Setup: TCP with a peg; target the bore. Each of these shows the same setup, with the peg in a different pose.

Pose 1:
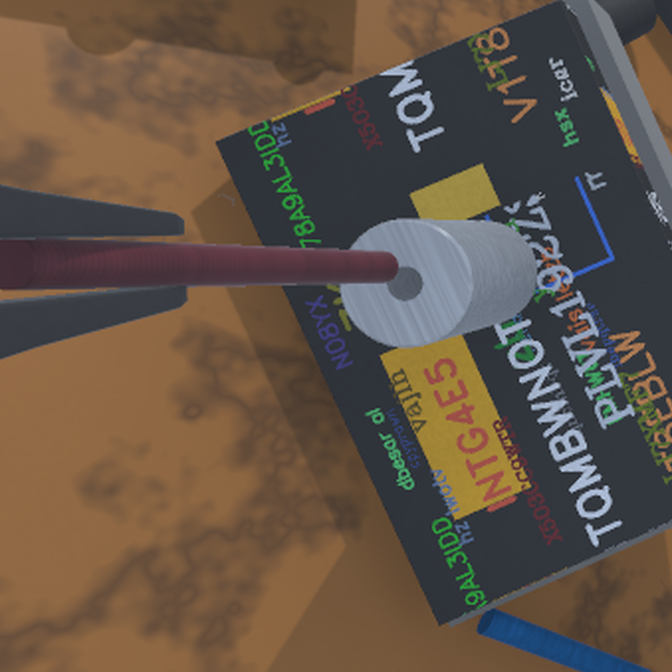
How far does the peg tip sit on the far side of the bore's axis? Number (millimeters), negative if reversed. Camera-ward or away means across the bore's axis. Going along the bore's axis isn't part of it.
+1.3
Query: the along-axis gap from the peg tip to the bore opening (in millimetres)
2.4

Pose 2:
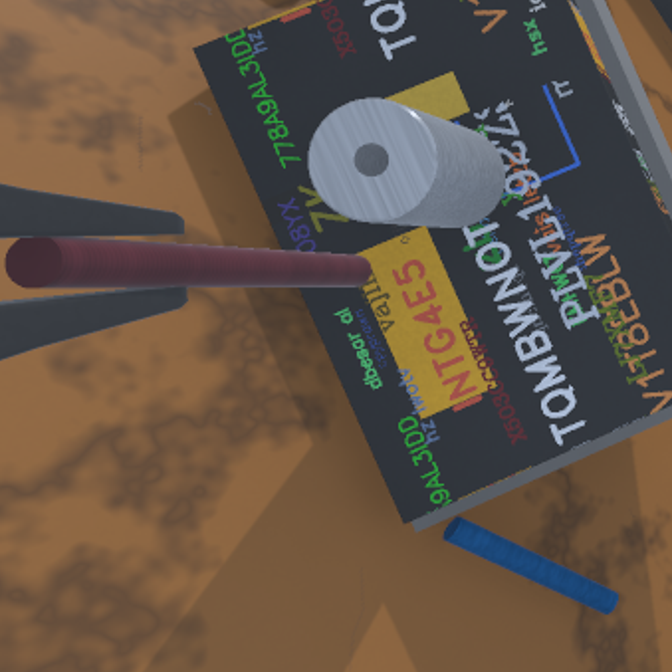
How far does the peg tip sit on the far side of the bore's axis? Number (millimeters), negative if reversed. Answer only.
-2.7
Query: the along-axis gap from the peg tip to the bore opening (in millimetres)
6.2

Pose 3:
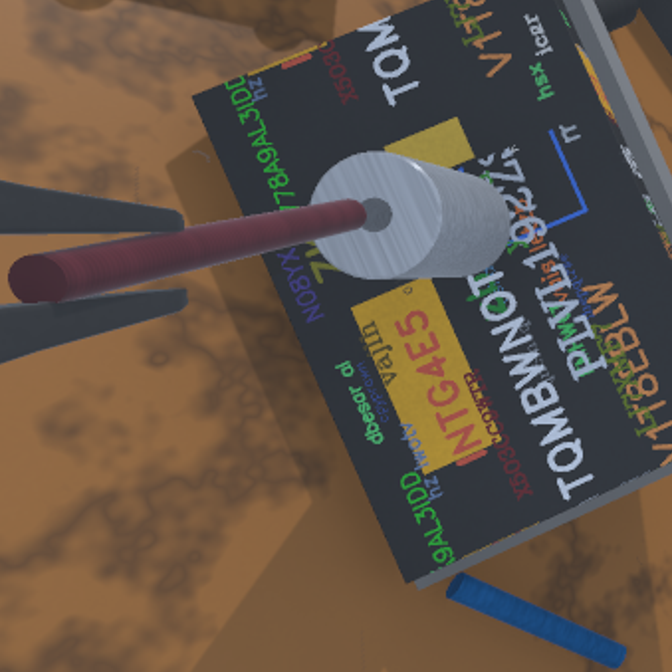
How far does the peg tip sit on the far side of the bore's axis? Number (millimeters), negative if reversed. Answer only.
+1.4
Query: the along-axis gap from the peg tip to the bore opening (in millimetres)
3.3

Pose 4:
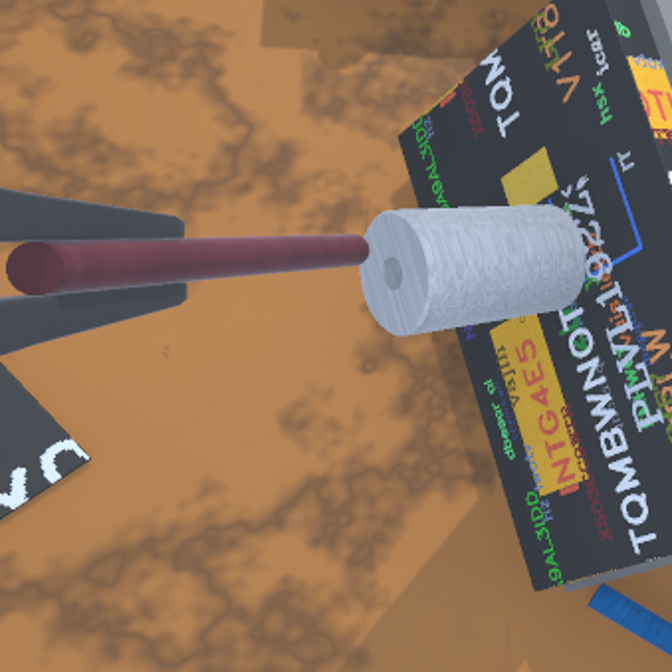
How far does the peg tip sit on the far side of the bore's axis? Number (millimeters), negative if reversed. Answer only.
-0.2
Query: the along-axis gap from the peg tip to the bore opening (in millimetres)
5.0

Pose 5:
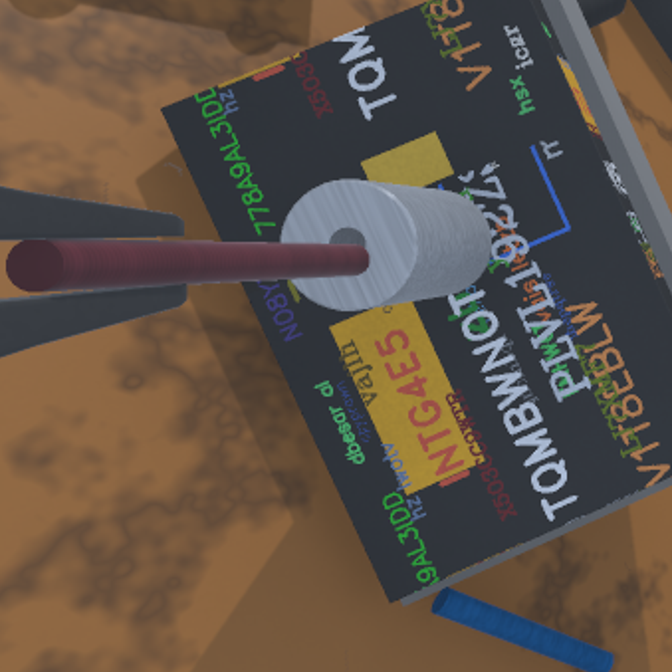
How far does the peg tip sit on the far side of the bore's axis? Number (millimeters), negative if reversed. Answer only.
-0.8
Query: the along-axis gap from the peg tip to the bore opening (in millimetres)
0.2
